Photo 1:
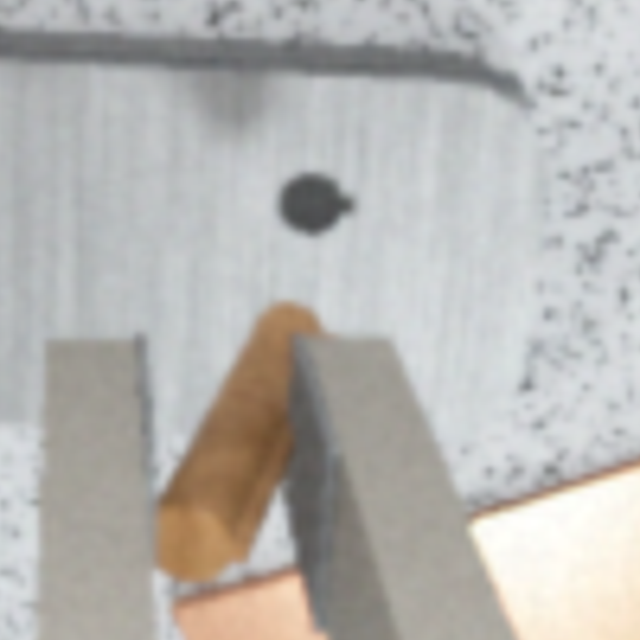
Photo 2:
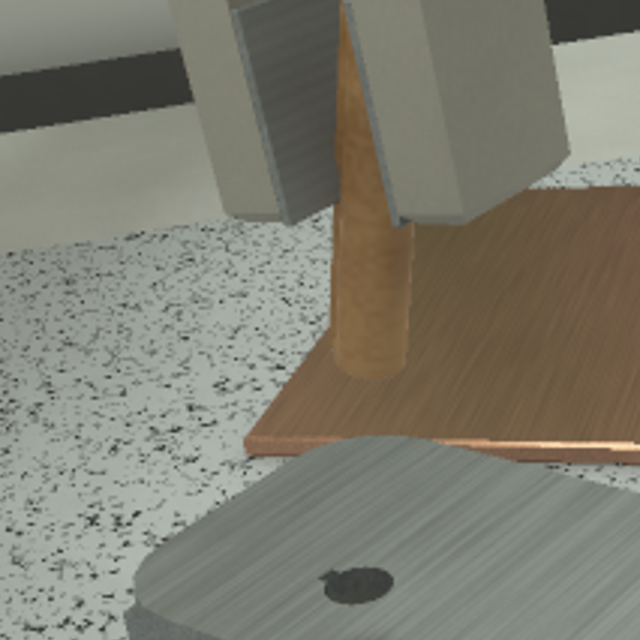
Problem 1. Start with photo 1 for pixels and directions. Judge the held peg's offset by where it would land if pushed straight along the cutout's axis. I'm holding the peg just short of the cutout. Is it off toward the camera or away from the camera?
It's off away from the camera.
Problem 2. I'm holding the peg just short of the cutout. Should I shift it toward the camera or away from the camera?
I should shift it toward the camera.
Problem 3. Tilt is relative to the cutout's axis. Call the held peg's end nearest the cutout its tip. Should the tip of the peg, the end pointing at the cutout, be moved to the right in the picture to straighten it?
No
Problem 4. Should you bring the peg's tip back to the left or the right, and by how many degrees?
The left, 13°
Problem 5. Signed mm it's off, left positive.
3.6 mm
